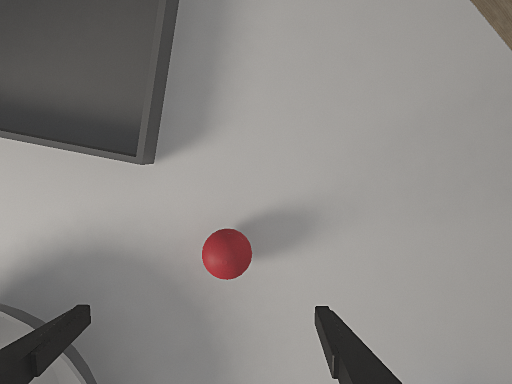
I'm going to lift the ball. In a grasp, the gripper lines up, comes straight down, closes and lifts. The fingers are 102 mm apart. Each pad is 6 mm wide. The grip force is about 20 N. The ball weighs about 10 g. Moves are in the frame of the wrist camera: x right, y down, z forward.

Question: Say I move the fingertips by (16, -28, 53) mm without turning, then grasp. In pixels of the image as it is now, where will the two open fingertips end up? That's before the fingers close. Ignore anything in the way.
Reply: (161, 235) and (324, 236)

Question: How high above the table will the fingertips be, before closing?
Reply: 20 mm

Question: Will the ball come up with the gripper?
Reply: No.

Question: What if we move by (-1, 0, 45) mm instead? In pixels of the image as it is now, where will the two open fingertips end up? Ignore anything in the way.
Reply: (128, 285) and (298, 286)

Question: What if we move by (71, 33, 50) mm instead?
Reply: (248, 335) and (415, 336)

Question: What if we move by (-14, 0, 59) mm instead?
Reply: (117, 278) and (275, 279)

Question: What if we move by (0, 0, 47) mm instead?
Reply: (131, 283) and (300, 284)

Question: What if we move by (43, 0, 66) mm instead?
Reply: (206, 275) and (360, 276)

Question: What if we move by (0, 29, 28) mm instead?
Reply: (117, 346) and (305, 348)

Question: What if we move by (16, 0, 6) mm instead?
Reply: (132, 309) and (346, 310)
